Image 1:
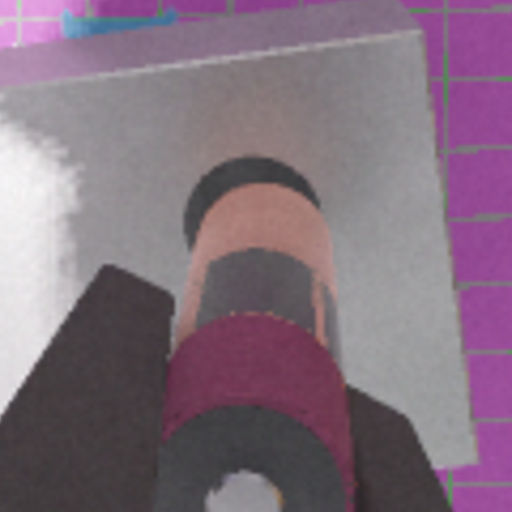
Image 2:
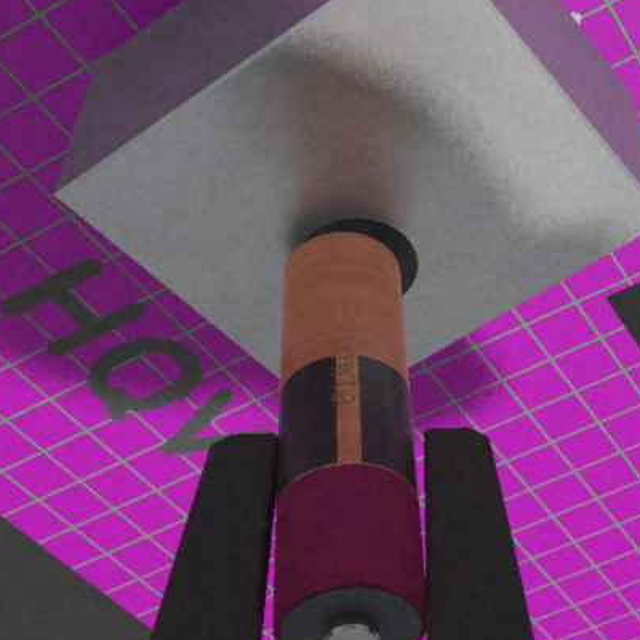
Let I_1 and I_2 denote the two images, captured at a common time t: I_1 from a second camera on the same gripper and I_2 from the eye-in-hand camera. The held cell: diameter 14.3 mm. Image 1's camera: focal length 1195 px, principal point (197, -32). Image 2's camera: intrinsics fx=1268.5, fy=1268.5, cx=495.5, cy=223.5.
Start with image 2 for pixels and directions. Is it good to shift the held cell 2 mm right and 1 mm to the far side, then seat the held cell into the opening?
Yes. It's already straight, so go ahead.
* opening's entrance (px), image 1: (253, 224)
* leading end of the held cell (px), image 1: (264, 247)
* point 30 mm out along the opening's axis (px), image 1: (253, 339)
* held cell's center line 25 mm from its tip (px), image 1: (257, 343)
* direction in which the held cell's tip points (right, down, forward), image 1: [0.08, -0.10, 0.99]
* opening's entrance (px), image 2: (357, 266)
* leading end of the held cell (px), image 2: (341, 275)
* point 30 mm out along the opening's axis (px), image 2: (355, 449)
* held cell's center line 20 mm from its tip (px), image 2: (345, 393)
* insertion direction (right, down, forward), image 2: [-0.08, -0.62, 0.78]
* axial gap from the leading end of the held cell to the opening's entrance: 3 mm
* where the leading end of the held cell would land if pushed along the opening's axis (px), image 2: (342, 261)
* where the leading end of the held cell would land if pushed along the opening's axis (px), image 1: (264, 239)
